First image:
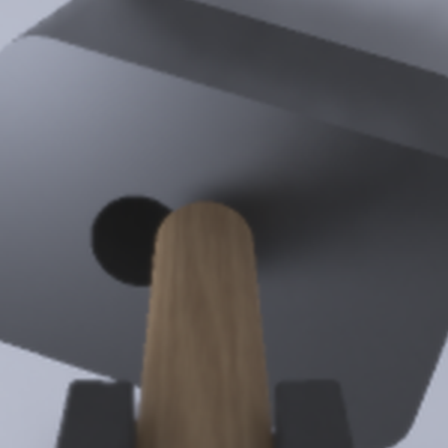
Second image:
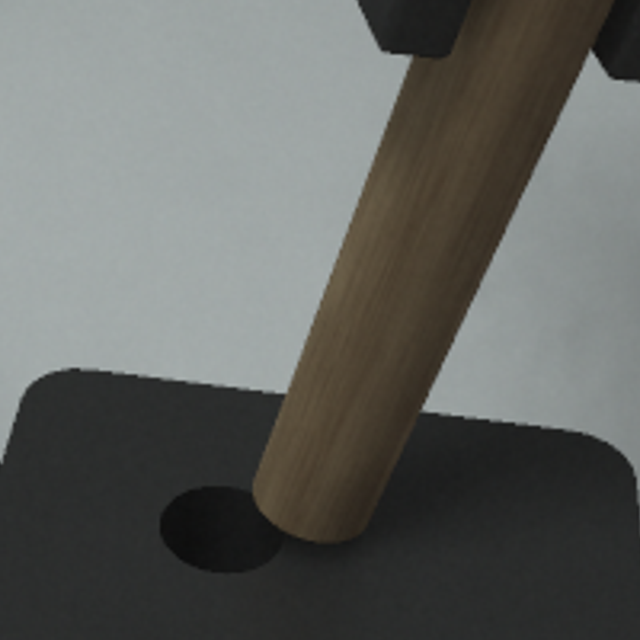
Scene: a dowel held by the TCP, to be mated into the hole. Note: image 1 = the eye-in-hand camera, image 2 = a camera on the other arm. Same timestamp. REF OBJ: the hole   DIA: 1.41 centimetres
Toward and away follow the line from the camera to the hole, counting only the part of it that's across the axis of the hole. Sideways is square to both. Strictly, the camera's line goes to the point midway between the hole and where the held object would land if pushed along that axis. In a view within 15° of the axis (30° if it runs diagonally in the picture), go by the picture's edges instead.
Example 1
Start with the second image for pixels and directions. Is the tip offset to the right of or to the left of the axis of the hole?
right
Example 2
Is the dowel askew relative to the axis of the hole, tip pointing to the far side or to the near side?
near side
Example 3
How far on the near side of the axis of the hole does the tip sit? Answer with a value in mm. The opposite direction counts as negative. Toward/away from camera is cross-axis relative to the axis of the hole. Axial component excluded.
-4
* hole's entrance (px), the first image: (138, 241)
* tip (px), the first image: (204, 247)
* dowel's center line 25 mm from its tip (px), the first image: (204, 325)
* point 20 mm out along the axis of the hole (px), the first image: (107, 299)
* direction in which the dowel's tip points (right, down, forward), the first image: [0.00, -0.19, 0.98]
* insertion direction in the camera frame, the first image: [0.15, -0.19, 0.97]
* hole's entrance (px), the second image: (221, 528)
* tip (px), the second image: (311, 499)
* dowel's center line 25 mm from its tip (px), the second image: (390, 312)
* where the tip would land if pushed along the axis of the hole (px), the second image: (307, 518)
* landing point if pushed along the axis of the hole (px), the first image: (207, 239)
